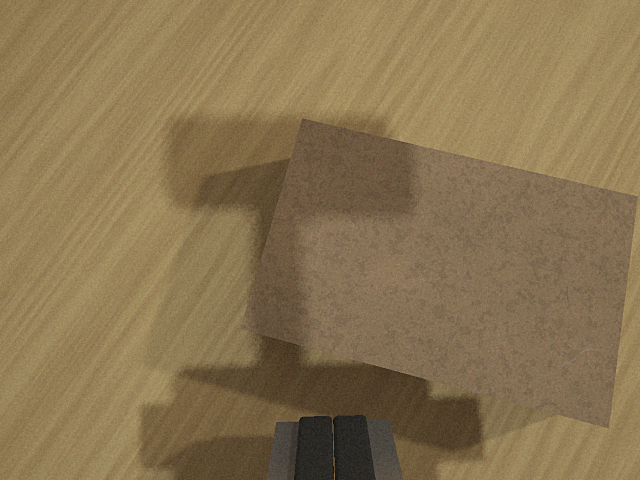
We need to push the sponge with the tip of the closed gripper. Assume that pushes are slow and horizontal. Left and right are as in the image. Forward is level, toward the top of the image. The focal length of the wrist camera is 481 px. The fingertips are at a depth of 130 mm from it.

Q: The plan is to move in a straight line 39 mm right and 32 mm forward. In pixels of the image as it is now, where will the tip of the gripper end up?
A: (470, 316)

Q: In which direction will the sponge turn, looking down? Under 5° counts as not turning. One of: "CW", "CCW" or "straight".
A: CCW
